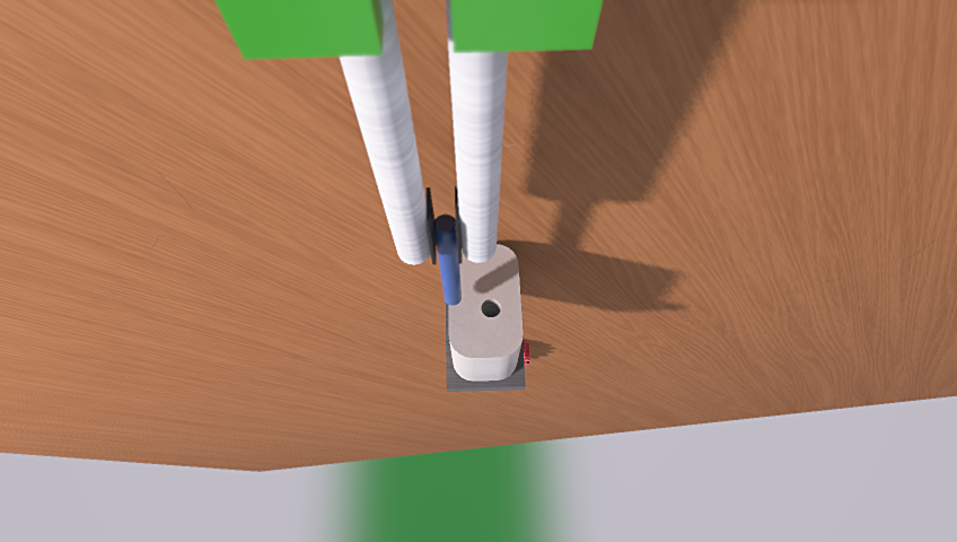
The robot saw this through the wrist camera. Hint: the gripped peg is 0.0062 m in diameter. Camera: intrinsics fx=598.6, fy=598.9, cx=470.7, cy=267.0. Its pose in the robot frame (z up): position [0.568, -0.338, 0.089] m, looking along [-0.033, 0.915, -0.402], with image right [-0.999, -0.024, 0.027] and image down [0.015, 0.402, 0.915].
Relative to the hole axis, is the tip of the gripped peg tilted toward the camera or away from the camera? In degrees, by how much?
0°

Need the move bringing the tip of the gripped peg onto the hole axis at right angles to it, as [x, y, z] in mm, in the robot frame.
[-13.3, -0.5, 2.4]

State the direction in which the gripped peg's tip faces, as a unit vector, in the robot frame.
[-0.03, 1.00, 0.00]

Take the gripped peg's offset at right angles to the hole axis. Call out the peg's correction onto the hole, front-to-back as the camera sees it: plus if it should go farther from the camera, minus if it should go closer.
-2 mm

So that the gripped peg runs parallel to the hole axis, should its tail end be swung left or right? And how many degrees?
0°

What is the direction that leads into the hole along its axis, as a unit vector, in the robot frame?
[-0.04, 1.00, 0.00]

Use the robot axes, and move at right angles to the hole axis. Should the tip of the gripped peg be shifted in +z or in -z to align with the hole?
+z

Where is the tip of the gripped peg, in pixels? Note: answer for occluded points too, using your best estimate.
(452, 297)

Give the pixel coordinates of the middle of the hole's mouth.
(491, 308)

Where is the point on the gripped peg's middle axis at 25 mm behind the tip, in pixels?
(449, 269)

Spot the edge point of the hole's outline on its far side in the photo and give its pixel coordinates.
(490, 299)

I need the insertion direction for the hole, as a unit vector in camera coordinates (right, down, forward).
[0.01, 0.40, 0.92]

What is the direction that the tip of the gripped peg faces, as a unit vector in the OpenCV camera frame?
[0.01, 0.40, 0.92]

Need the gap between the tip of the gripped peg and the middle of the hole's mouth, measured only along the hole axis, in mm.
5 mm

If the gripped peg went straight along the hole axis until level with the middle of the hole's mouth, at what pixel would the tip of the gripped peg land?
(453, 303)

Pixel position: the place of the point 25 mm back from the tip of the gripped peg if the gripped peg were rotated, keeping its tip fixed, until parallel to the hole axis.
(449, 269)
